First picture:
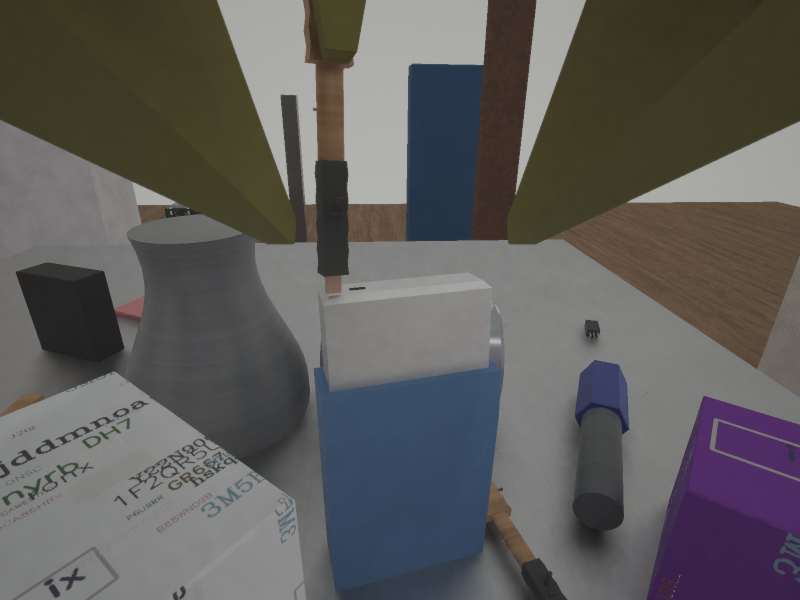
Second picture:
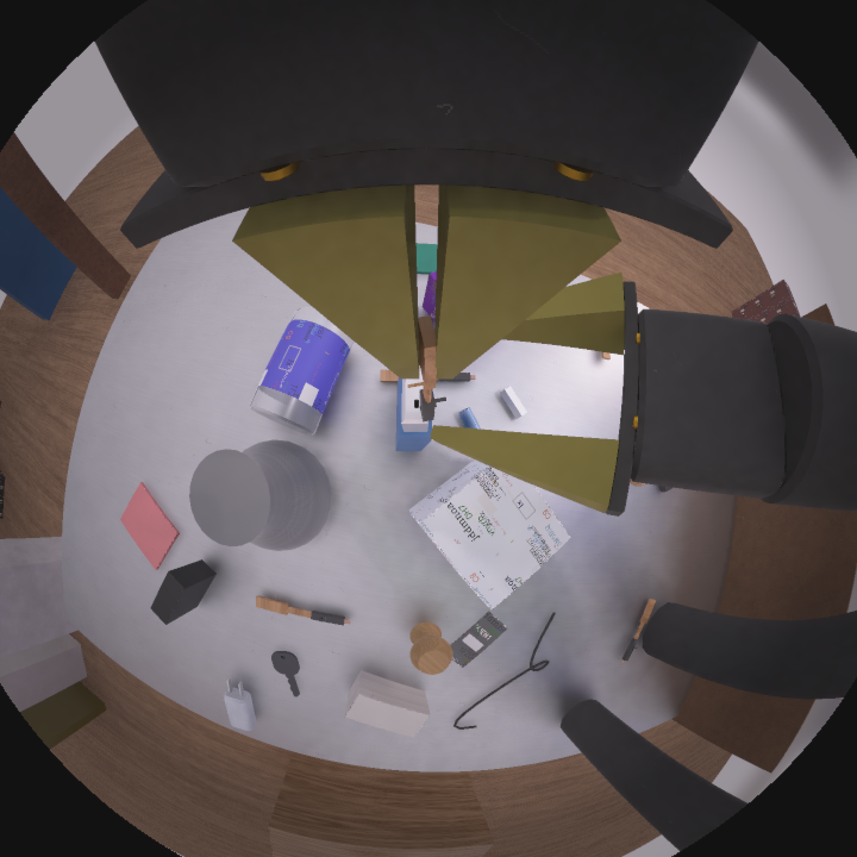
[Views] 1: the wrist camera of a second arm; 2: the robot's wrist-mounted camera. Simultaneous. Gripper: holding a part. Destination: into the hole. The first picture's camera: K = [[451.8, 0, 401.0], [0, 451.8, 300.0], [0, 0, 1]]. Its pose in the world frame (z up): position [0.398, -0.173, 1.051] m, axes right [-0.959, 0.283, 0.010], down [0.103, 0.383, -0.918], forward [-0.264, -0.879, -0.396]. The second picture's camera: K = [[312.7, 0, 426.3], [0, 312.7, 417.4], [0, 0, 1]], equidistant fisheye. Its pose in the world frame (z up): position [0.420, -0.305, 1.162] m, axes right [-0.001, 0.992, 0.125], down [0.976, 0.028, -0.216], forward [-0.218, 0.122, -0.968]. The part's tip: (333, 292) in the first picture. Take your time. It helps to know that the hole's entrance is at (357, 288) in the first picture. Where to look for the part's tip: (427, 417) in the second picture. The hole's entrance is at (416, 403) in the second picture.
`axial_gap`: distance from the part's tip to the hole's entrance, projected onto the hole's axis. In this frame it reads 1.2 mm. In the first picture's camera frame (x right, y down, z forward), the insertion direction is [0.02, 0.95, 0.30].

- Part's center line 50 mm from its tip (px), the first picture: (329, 88)
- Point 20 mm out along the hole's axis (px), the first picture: (353, 217)
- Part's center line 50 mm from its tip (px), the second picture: (427, 380)
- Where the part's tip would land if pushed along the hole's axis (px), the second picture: (427, 417)
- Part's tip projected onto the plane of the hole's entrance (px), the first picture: (333, 296)
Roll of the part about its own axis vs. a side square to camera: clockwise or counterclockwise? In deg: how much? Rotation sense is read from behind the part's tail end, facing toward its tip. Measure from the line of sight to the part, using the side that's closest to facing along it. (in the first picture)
Can't tell exactly from this view: somewhere between 8.0° counterclockwise and 37.0° counterclockwise. I'd look again from closer, or from another side.
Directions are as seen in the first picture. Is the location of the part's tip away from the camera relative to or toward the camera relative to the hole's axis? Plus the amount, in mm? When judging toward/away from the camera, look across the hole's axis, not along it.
Toward, 6.7 mm
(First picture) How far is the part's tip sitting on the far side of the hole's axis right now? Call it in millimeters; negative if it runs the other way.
-6.7
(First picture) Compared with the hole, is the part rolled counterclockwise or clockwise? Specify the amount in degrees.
Can't tell exactly from this view: somewhere between 6.0° clockwise and 23.0° counterclockwise. A closer look or another angle would help.
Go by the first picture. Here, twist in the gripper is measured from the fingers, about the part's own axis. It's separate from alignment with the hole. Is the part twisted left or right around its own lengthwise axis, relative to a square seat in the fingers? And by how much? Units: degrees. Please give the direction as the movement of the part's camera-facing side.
Can't tell exactly from this view: somewhere between 2.0° right and 32.0° right. I'd look again from closer, or from another side.
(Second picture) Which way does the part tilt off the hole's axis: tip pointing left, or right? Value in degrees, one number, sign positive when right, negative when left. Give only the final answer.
1.1
